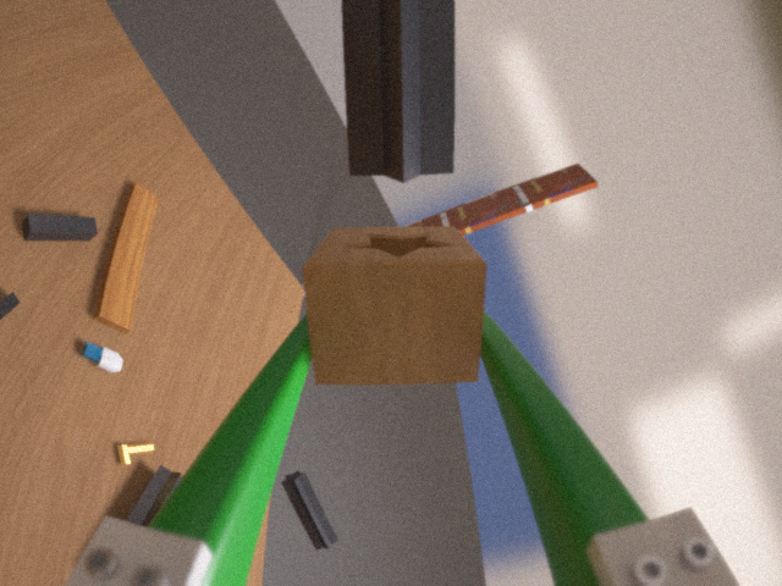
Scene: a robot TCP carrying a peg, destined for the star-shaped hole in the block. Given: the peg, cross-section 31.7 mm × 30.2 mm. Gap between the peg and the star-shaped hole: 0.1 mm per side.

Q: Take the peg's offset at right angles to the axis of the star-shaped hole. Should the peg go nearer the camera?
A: Yes

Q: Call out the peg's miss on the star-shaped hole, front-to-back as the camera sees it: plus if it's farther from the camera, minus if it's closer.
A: +5.7 mm

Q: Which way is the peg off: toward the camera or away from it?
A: Away from the camera, 5.7 mm.

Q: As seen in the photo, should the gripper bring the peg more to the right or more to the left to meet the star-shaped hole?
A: It should bring it more to the left.

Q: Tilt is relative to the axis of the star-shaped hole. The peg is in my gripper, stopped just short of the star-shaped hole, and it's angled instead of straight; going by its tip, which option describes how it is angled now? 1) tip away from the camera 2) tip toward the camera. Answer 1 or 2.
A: 1

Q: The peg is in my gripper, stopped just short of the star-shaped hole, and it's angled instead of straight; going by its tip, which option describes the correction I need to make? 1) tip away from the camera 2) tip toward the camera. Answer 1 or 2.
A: 2
